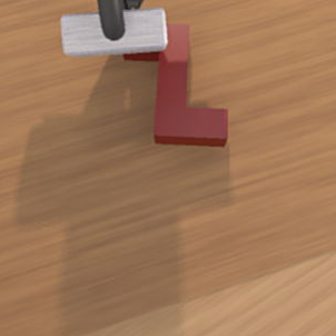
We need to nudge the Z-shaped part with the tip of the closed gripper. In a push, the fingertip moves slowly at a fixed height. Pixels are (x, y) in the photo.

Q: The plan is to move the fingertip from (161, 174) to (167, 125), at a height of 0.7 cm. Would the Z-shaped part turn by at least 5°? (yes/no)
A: no
